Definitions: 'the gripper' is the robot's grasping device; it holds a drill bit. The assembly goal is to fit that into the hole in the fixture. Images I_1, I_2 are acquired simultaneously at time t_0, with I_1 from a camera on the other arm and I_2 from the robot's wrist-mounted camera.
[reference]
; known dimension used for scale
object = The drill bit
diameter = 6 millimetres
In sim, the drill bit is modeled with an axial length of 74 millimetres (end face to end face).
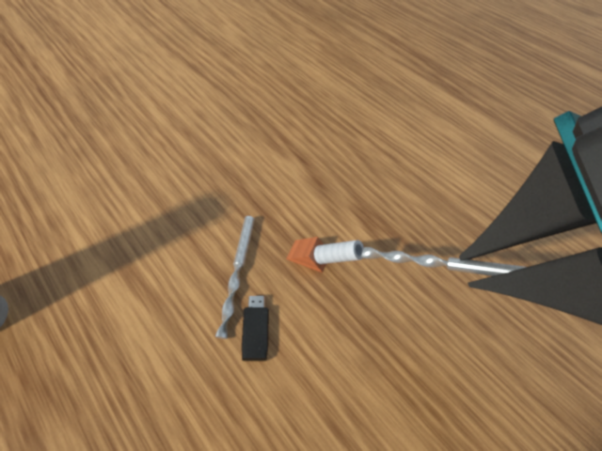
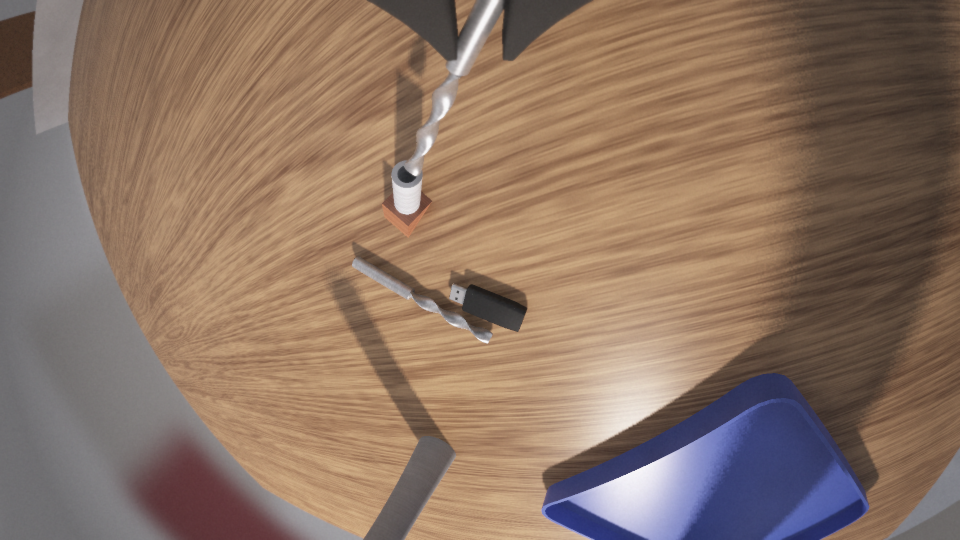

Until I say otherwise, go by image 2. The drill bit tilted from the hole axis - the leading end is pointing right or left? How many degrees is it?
Left, 13 degrees
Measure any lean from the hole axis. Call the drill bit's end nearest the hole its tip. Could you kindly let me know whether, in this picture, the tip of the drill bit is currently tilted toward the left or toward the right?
The tip is tilted toward the left.
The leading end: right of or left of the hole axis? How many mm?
Right, 1.4 mm
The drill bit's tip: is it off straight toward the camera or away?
Toward, by 12°.
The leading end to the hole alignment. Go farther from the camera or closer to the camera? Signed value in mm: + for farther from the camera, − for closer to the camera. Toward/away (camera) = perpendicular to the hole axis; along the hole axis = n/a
-0.1
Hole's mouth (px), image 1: [358, 249]
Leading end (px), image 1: [363, 252]
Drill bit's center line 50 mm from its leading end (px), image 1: [470, 266]
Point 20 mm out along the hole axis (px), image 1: [394, 245]
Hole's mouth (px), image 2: [407, 174]
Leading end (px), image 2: [411, 170]
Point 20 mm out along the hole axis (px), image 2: [407, 142]
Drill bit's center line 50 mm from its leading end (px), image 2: [471, 39]
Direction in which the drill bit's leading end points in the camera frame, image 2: [-0.40, 0.37, 0.84]
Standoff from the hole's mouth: 2.5 mm
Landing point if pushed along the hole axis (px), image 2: [411, 173]
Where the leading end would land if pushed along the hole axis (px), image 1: [359, 252]
